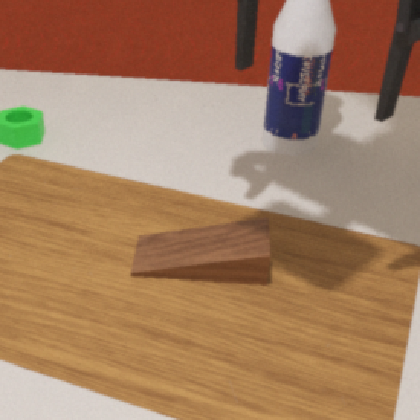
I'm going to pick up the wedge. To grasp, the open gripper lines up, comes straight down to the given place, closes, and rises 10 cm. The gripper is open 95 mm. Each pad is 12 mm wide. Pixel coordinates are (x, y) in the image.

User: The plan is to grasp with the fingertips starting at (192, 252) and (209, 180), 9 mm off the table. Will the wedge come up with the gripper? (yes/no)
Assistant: no
